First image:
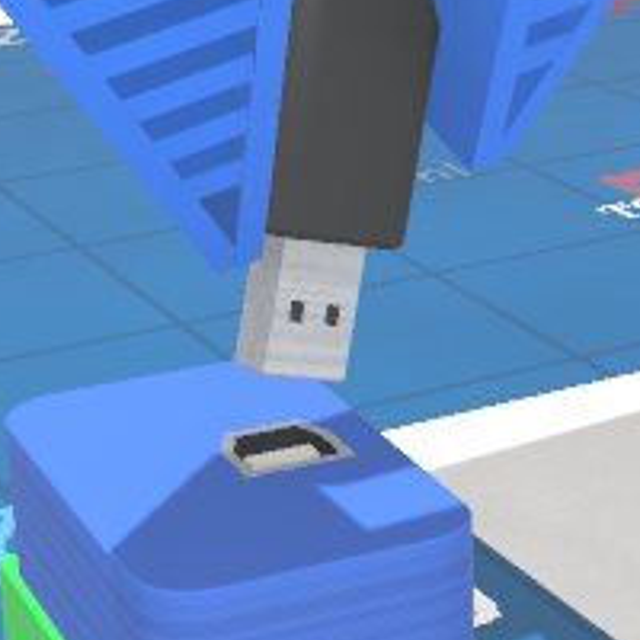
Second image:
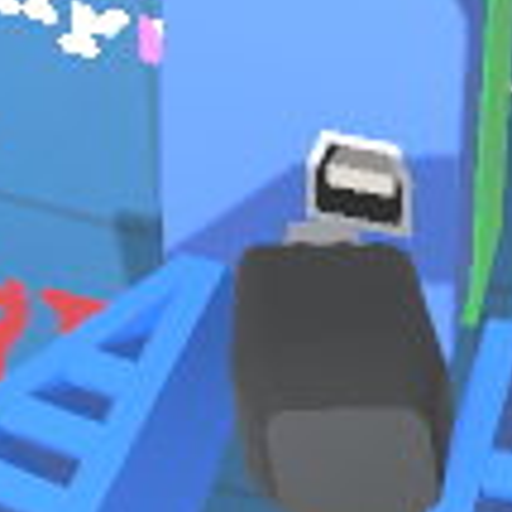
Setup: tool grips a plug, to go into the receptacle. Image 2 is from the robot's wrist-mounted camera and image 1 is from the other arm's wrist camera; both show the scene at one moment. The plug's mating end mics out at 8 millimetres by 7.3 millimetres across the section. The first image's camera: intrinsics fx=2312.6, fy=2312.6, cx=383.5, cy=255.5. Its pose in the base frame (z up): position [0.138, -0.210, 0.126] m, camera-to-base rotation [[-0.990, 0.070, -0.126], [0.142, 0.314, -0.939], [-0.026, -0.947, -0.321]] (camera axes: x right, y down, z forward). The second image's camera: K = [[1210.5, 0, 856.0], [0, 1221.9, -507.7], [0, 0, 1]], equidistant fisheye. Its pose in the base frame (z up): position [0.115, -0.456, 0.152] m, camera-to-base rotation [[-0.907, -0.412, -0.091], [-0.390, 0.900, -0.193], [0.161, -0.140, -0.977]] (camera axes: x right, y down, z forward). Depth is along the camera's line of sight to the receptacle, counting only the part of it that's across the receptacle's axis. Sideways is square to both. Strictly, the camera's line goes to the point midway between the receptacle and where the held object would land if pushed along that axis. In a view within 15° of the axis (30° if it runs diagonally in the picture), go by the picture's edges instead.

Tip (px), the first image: [282, 370]
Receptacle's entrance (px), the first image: [280, 446]
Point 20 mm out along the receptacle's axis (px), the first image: [271, 233]
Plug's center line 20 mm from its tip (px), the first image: [320, 141]
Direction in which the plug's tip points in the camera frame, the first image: [-0.17, 0.98, 0.08]
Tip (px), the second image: [324, 259]
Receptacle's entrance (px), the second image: [358, 183]
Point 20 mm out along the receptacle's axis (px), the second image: [304, 280]
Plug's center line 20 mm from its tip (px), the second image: [336, 354]
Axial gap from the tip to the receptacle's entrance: 9 mm
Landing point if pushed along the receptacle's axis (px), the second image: [346, 218]
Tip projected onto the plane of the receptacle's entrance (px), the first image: [286, 465]

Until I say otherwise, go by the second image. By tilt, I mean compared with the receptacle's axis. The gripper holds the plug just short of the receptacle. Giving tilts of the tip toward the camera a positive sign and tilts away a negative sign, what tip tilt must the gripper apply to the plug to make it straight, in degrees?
+14°

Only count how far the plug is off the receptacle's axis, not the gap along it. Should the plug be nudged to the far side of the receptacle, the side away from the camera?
No

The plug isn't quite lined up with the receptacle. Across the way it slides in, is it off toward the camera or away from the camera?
away

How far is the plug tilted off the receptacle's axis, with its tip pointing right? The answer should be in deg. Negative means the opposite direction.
-11
